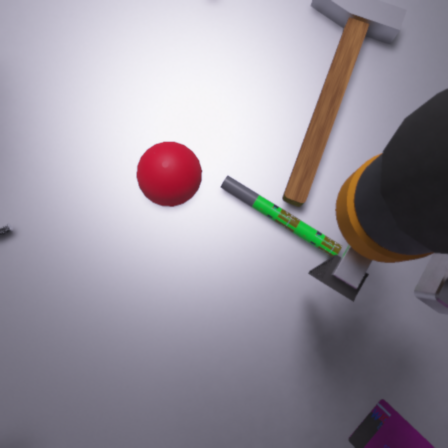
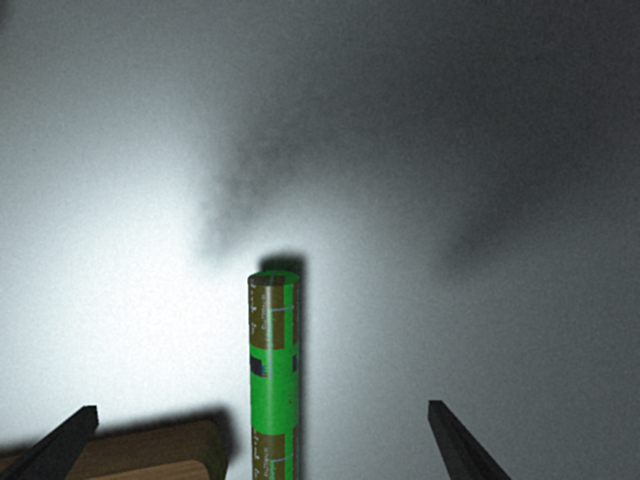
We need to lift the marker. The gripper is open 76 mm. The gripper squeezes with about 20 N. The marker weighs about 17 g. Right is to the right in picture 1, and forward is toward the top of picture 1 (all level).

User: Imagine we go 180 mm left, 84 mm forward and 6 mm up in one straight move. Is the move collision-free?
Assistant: Yes
